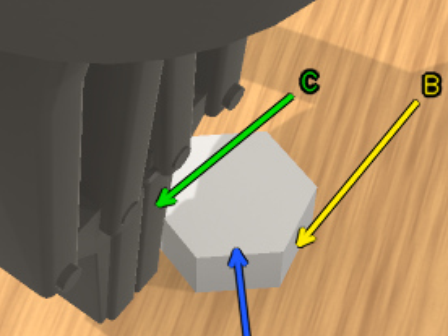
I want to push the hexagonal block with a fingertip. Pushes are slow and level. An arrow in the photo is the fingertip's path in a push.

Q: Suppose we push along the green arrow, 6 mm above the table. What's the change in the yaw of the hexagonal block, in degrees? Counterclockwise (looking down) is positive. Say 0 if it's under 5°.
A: 52
